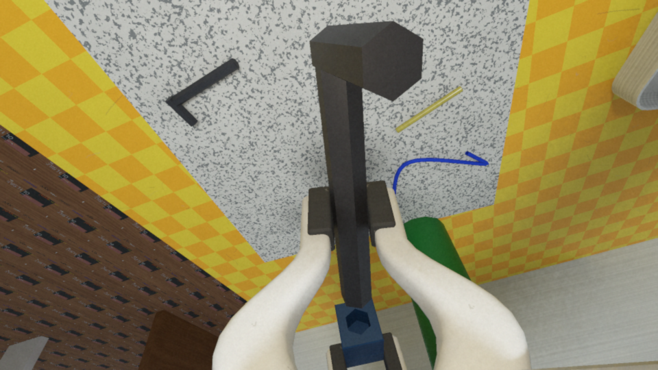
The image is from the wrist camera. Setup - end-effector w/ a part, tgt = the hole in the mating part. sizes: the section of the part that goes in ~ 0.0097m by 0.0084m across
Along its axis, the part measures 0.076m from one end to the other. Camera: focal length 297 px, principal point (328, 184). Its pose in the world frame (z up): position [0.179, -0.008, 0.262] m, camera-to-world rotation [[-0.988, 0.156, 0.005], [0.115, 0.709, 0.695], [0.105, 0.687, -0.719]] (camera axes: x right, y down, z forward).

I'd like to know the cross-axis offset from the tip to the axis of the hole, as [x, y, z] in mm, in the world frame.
[0.2, 0.1, -5.2]

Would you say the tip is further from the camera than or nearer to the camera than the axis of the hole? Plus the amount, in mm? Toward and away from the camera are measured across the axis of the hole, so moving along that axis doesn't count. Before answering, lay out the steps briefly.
Tip at (356, 297), hole at (357, 321)
Gap along the axis ≈ 30.8 mm
Pushed straight in, it lands at (360, 334)
Its miss has a component of 13.6 px nearer to the camera
Scale that way ≈ 2.65 px/mm
Offset = 13.6 / 2.65 = 5.1 mm
=> 5.1 mm nearer

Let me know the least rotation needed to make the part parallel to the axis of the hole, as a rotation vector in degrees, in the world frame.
[-14, 0, 2]

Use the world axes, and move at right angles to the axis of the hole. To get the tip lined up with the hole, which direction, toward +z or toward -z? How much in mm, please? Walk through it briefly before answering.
Move to the right ≈ -0.5 mm, along [-1.00, 0.00, 0.05]
Move further from the camera ≈ 5.1 mm, along [-0.05, 0.02, -1.00]
z: -0.5 × 0.05 + 5.1 × -1.0 = -5.1 mm
=> 5.1 mm -z

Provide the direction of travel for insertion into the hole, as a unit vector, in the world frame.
[0.00, 1.00, 0.02]

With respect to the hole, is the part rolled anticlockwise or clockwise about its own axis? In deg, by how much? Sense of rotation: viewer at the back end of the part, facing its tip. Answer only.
8° anticlockwise

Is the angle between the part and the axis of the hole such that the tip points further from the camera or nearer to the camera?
nearer

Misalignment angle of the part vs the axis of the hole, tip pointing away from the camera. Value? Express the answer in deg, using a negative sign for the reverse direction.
-14
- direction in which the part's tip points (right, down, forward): [0.10, 0.87, 0.48]
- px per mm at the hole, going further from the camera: 2.6
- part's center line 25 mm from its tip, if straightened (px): (351, 252)
